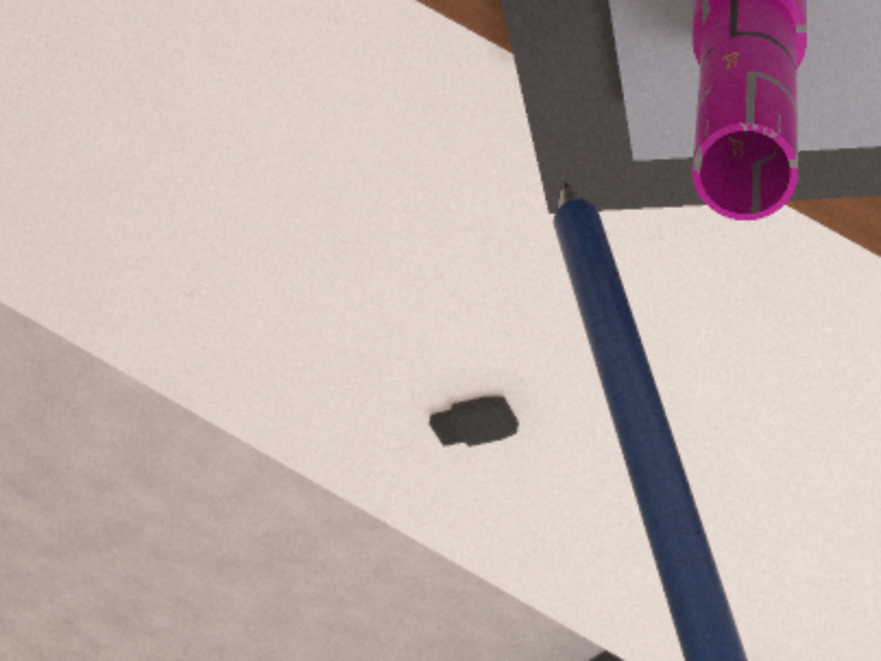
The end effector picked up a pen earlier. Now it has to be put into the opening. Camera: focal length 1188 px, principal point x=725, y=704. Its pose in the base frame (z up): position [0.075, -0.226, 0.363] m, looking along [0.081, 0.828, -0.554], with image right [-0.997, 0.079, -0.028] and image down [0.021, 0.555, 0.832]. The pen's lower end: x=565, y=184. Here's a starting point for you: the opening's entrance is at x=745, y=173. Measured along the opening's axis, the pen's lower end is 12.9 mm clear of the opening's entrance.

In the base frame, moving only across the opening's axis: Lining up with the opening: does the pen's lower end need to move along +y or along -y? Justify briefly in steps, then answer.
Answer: Move right ≈ 29.3 mm, along [-0.98, 0.22, 0.00]
Move farther from the camera ≈ 1.8 mm, along [0.22, 0.98, 0.00]
y: 29.3 × 0.22 + 1.8 × 0.98 = 8.2 mm
Answer: +y
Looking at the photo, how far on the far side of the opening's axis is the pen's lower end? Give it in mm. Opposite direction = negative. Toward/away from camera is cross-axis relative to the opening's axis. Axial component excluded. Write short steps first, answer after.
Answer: Leading end at x=565, y=184, opening at x=745, y=173
Gap along the axis ≈ 12.9 mm
Pushed straight in, it lands at x=573, y=138
Its miss has a component of 9.9 px closer to the camera
Scale that way ≈ 5.53 px/mm
Offset = 9.9 / 5.53 = 1.8 mm
Answer: -1.8
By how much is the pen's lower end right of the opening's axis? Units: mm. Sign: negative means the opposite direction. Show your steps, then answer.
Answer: Leading end at x=565, y=184, opening at x=745, y=173
Gap along the axis ≈ 12.9 mm
Pushed straight in, it lands at x=573, y=138
Its miss has a component of 175.1 px left
Scale that way ≈ 5.97 px/mm
Offset = 175.1 / 5.97 = 29.3 mm
Answer: -29.3
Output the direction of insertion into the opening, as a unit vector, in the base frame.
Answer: [0.00, 0.00, -1.00]
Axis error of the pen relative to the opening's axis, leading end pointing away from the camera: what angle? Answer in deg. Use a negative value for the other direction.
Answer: -1
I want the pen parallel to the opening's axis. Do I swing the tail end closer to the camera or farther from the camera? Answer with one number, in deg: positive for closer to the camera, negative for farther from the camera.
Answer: 1
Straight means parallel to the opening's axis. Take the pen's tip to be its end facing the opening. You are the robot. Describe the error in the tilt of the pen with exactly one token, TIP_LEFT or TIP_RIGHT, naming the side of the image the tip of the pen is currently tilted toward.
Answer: TIP_LEFT
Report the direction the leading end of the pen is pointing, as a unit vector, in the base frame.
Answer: [0.28, -0.08, -0.96]
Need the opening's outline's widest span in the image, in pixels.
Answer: 90 px
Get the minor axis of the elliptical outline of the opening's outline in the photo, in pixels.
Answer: 83 px
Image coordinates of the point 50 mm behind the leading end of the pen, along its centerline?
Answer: x=635, y=406
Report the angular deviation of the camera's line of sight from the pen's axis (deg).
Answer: 37 degrees
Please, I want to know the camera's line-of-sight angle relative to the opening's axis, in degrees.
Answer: 32 degrees
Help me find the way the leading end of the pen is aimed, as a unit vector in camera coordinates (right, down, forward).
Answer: [-0.26, -0.84, 0.48]
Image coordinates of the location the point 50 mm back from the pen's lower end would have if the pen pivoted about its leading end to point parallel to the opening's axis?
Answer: x=527, y=398
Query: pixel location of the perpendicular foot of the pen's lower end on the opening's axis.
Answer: x=743, y=219
